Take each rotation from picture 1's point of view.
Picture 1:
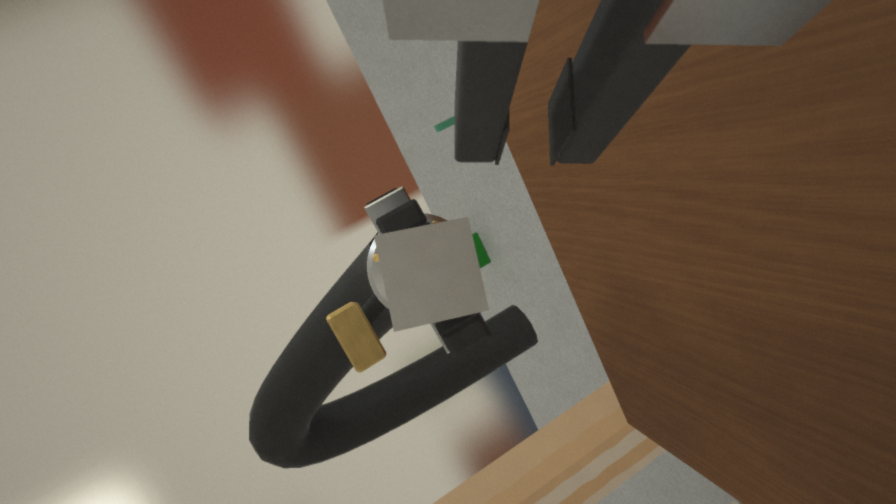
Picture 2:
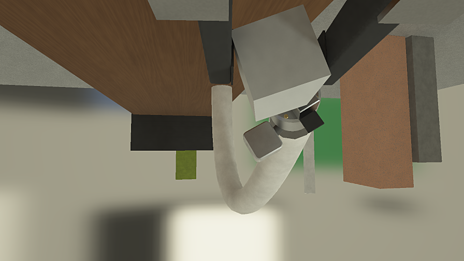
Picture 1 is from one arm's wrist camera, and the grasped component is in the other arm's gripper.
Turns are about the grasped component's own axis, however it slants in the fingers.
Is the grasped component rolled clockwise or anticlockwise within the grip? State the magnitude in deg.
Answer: 18° clockwise
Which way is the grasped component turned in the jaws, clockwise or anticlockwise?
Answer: clockwise
